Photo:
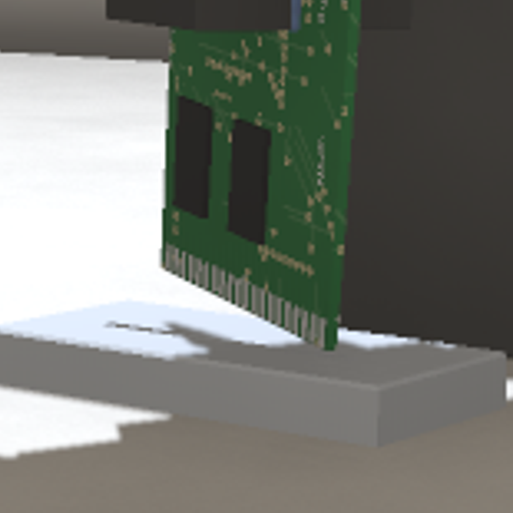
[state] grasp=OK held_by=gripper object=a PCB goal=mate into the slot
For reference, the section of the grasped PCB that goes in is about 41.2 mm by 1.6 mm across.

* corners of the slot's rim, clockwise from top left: (101, 324), (111, 322), (360, 358), (351, 361)
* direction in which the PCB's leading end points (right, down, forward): [-0.10, 0.93, 0.36]
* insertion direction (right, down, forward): [-0.03, 0.96, 0.27]

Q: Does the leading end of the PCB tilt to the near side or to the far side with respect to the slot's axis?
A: far side
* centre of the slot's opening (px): (227, 341)
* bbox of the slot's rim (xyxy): [101, 322, 360, 361]

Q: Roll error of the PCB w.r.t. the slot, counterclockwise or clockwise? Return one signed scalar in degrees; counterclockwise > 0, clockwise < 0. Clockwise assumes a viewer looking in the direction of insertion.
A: -20.5

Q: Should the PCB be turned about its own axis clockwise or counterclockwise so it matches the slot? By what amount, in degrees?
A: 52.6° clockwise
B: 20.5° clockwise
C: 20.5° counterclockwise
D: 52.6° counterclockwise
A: C
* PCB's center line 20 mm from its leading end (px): (252, 158)
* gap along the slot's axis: 4.8 mm
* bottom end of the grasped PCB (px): (244, 308)

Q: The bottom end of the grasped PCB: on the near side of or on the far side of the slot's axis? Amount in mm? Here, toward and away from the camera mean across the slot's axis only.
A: Can't tell exactly from this view: somewhere between 11.0 mm to the near side and 0.0 mm. A closer look or another angle would help.
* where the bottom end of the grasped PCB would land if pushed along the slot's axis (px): (244, 344)

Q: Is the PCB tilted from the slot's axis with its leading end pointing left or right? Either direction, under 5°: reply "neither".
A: neither

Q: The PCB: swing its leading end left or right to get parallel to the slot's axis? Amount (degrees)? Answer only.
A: 3.3° right
